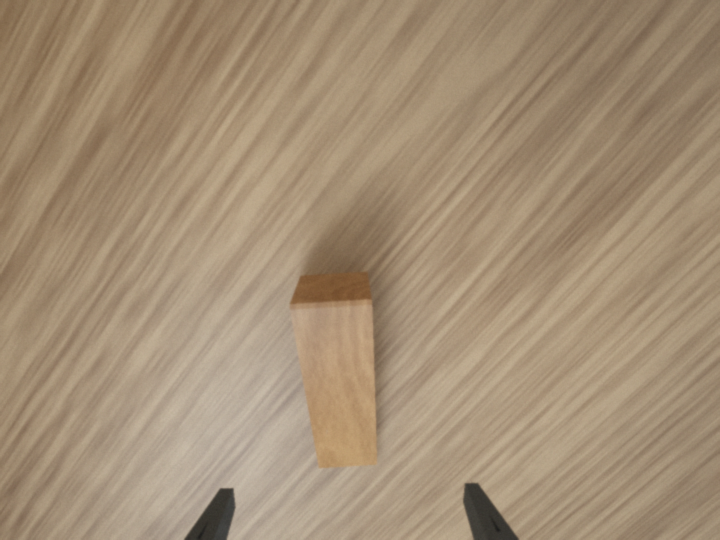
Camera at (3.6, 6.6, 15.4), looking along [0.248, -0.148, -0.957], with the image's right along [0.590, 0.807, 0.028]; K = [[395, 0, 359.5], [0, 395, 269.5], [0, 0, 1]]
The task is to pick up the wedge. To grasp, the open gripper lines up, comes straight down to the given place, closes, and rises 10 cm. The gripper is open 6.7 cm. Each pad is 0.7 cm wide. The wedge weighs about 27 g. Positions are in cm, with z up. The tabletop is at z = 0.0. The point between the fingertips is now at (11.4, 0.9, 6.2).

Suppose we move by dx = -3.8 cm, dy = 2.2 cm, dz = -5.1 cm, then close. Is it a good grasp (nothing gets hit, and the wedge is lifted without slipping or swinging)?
Yes.

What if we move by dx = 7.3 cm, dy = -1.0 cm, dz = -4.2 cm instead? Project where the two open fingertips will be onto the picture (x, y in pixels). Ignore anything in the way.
(353, 531) and (503, 528)

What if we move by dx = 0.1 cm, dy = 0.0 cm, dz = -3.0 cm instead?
(258, 429) and (441, 425)

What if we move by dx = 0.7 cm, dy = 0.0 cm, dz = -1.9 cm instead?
(262, 463) and (458, 459)

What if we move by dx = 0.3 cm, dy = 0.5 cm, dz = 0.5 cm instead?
(250, 511) and (489, 506)

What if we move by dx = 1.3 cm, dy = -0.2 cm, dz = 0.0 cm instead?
(258, 527) and (480, 521)
